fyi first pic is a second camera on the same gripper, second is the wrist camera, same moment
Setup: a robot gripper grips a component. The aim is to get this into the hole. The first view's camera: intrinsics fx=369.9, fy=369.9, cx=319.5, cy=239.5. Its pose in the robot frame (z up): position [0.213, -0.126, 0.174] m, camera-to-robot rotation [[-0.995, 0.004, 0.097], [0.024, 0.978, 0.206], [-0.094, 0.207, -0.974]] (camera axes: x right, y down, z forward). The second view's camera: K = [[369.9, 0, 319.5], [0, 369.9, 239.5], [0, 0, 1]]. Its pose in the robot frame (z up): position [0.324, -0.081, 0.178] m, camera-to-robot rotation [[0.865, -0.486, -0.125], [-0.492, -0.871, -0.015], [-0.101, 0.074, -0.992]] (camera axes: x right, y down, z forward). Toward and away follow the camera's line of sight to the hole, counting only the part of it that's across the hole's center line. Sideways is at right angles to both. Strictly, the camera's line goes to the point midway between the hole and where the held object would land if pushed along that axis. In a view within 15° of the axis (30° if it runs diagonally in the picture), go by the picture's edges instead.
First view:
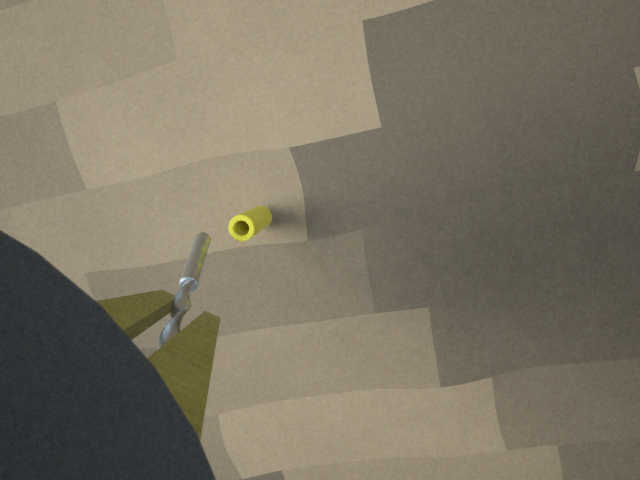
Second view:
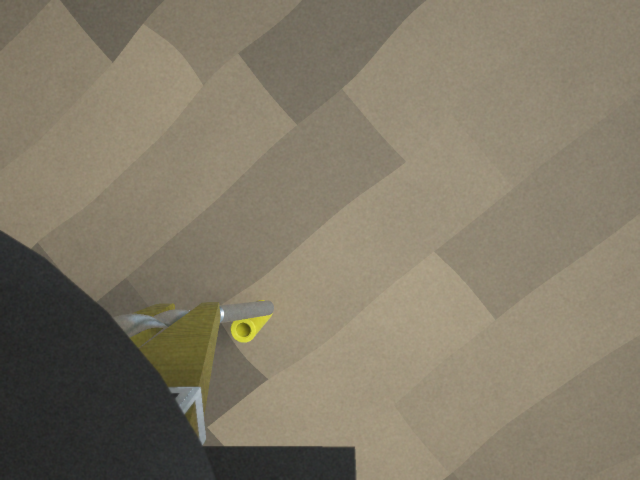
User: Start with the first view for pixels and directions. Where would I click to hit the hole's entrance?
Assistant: (241, 228)
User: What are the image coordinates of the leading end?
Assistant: (203, 237)
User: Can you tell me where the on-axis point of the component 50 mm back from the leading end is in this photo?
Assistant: (176, 323)
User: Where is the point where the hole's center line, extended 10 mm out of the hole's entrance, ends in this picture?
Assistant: (233, 233)
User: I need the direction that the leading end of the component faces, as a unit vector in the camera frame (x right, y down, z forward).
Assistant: [-0.12, -0.49, 0.87]
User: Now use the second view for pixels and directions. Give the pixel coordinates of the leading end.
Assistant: (268, 307)
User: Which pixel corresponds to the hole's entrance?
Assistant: (242, 330)
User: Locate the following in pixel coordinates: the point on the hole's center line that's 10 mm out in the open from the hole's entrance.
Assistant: (234, 338)
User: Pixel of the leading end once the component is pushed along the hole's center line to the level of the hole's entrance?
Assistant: (269, 306)
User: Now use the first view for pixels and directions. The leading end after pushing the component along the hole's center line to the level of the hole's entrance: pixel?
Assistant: (205, 236)
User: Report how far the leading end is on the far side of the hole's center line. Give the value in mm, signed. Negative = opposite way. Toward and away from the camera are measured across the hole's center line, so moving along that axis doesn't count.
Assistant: 15.1
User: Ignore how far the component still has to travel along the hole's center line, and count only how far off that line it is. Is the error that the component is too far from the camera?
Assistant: Yes
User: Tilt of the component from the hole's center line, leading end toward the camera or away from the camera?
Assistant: Away
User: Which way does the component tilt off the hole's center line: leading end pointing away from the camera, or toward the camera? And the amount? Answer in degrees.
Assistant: Away, 3°
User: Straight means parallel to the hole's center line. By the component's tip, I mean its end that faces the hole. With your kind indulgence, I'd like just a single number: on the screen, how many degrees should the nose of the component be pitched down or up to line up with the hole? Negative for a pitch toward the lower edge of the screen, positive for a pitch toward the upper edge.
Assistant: -21°
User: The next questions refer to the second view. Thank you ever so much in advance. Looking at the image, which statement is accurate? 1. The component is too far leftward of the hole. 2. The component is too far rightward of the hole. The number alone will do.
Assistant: 2
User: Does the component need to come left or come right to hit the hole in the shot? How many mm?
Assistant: Left, 11.6 mm
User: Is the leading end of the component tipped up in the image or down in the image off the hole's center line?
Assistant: Down
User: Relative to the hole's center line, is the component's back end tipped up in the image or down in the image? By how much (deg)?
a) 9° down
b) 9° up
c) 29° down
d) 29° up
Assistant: b
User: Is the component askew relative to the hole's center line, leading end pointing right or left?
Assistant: Right
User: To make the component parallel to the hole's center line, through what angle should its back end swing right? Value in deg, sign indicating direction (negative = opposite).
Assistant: 19
